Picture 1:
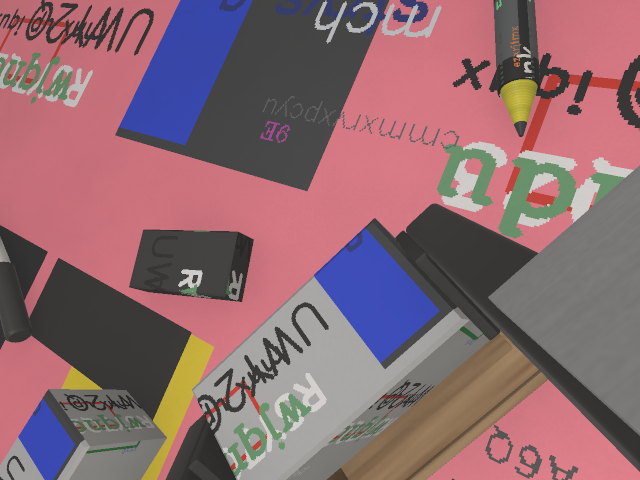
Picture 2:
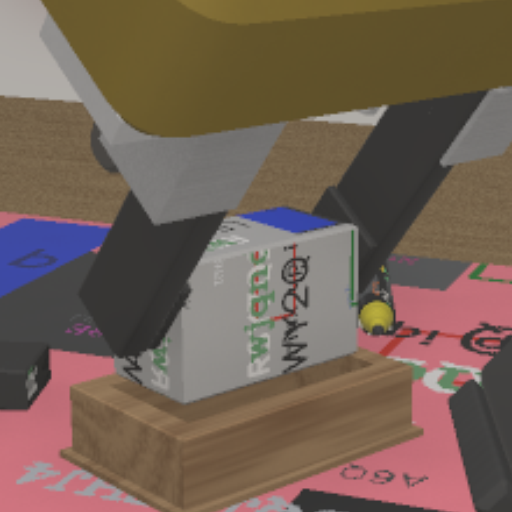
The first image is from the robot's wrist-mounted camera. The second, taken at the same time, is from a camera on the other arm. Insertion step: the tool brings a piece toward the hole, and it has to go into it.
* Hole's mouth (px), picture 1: [379, 374]
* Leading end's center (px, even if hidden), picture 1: [371, 367]
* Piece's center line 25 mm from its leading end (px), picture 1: [323, 359]
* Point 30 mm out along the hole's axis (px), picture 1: [323, 367]
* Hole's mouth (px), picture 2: [245, 374]
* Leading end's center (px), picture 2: [238, 364]
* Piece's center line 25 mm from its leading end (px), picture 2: [237, 252]
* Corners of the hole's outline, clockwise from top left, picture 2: [109, 385], [292, 333], [374, 364], [188, 423]
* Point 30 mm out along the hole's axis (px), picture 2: [243, 239]
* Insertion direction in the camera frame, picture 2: [-0.01, 0.96, 0.29]
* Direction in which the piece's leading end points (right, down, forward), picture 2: [-0.01, 0.96, 0.29]
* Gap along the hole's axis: 1.8 mm
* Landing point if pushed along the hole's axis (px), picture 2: [238, 372]
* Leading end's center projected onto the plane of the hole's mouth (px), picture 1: [373, 367]
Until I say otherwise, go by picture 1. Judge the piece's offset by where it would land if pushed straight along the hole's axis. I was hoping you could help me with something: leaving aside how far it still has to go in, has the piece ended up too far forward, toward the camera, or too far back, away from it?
back
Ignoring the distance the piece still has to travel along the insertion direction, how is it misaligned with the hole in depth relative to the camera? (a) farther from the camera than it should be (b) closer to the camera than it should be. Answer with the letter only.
a
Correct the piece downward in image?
Yes
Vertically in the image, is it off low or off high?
High
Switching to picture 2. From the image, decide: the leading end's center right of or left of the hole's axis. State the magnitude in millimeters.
Left, 1.3 mm
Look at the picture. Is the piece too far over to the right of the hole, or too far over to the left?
left
